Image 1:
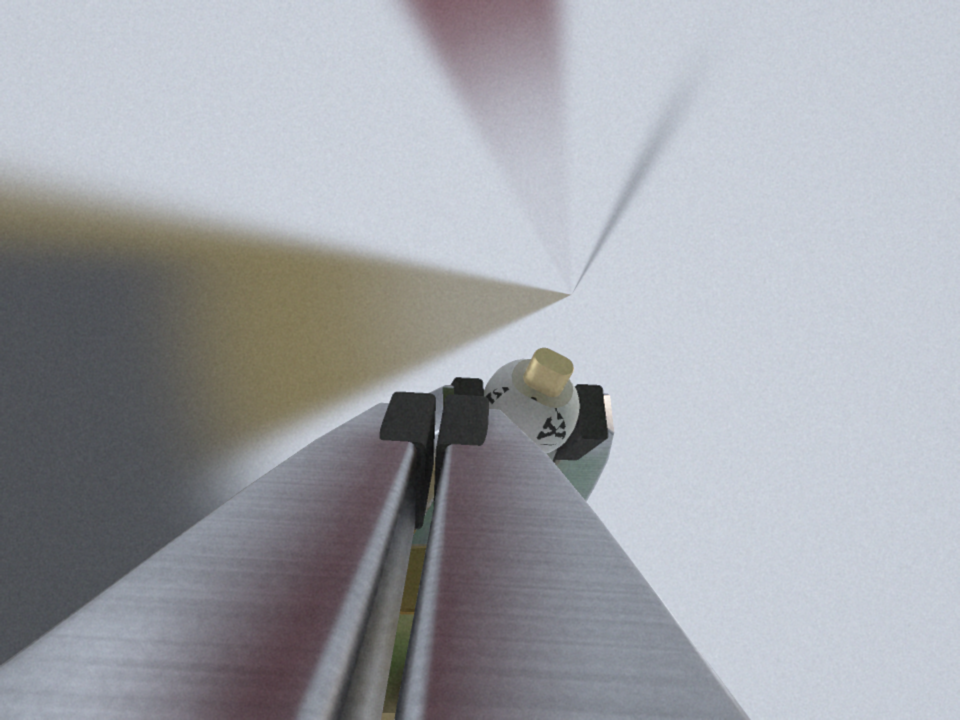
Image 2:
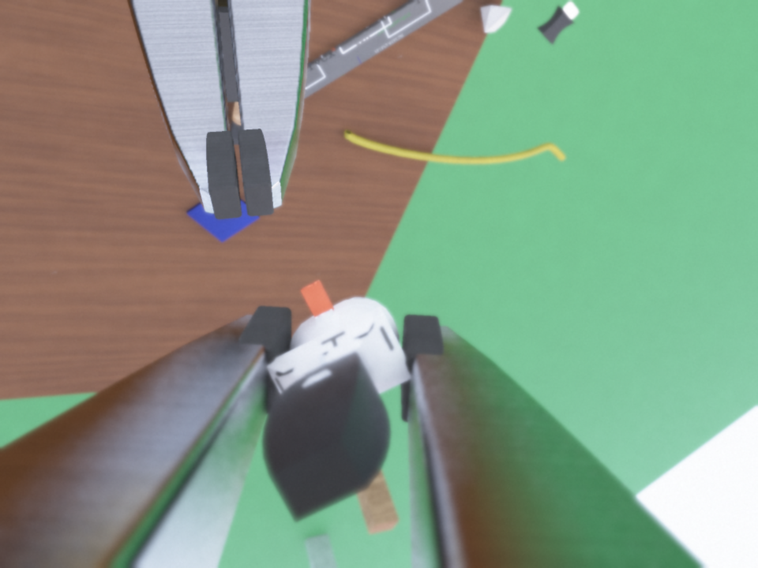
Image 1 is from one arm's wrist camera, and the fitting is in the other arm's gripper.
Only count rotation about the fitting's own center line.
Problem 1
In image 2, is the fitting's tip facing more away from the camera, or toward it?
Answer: Away

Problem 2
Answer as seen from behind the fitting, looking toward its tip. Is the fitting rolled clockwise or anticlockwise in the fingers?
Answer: Anticlockwise

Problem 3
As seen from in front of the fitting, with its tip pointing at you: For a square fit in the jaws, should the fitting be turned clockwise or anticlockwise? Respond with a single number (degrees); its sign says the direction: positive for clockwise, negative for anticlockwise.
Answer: -30

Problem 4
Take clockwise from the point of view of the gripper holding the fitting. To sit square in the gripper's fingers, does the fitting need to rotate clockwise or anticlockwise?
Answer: Clockwise

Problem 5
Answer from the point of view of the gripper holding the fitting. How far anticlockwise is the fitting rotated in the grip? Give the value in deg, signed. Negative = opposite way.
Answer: +30
